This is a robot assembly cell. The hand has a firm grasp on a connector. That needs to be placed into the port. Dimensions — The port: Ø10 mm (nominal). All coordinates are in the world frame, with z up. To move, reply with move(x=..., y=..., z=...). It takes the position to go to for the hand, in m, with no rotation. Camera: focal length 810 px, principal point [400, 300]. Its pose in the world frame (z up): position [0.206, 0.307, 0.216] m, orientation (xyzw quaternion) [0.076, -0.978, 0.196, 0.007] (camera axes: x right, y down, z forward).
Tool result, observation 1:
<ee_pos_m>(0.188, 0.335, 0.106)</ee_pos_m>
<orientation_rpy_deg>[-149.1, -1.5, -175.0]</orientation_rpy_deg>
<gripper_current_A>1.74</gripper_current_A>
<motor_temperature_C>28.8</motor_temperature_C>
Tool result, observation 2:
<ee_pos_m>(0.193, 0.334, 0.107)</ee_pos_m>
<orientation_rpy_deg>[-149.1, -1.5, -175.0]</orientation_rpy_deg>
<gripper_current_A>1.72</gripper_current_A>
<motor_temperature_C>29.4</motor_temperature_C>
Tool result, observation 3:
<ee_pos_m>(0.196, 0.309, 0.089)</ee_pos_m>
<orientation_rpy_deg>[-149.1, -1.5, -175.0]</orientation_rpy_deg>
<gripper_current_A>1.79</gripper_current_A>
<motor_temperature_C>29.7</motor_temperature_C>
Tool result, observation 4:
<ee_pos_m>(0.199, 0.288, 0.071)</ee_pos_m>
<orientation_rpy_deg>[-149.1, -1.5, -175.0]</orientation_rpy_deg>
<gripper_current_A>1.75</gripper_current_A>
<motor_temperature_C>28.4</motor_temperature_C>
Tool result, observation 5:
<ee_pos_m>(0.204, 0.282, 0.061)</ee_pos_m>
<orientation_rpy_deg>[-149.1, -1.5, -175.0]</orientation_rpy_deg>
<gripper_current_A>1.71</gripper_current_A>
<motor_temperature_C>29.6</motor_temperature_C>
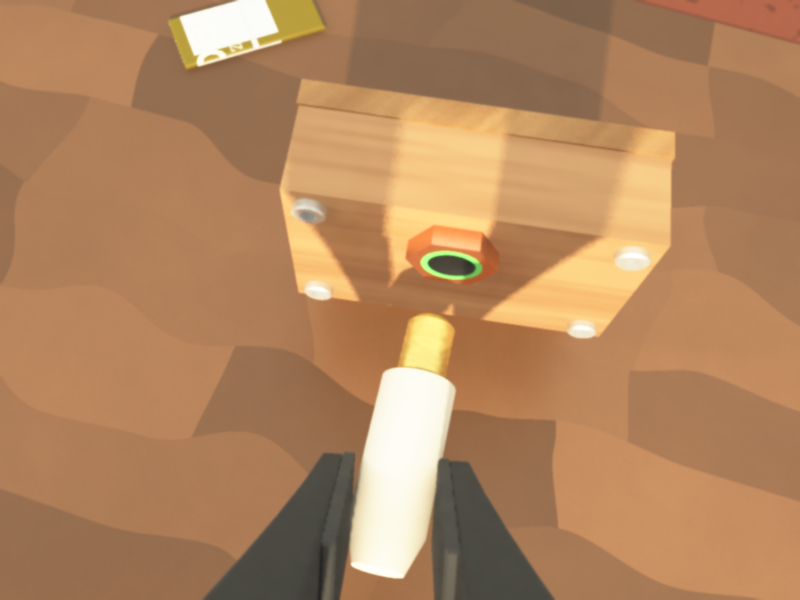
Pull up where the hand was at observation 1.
(0.188, 0.335, 0.106)
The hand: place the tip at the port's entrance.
move(x=0.202, y=0.272, z=0.067)
